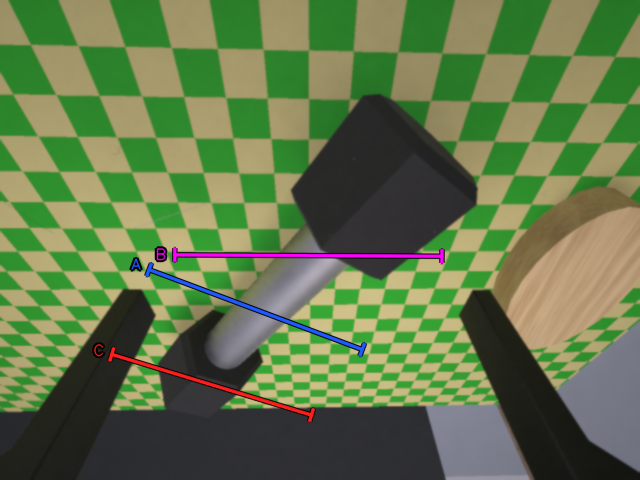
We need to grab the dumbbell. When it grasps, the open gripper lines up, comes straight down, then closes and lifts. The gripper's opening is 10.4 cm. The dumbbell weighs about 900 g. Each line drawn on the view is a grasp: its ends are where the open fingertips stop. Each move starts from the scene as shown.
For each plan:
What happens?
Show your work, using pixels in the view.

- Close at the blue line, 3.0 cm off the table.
Open fingertips: (149, 269) and (362, 349)
Way in: clear.
The fingers overlap it by 0.3 cm from their tips.
They meet a corner or a slope.
That's too steep for friction to hold.
Answer: It slips out of the fingers as they lift.

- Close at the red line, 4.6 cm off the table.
Open fingertips: (111, 354) and (311, 415)
Way in: clear.
Between the pads: nothing. They close 0.5 cm short of it.
Answer: The fingers miss it, and close on air.
